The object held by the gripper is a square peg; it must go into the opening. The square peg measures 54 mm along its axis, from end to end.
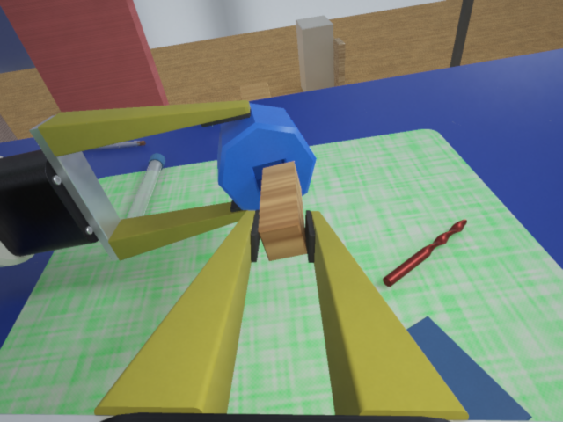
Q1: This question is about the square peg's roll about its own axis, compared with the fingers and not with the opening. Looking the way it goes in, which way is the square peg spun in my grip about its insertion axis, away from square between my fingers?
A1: Counterclockwise
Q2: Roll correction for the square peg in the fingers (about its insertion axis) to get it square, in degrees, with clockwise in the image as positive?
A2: 14.8°
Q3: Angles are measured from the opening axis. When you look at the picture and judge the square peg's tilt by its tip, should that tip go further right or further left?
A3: The tip should go further left.
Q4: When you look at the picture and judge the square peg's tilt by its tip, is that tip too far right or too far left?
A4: The tip is too far right.
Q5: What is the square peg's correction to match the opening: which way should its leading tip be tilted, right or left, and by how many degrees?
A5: Left, 9.5 degrees
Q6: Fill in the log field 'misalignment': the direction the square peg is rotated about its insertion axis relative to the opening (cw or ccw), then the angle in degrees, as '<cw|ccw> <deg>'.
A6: ccw 3.2
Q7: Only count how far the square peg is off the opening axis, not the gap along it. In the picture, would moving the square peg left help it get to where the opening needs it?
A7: Yes
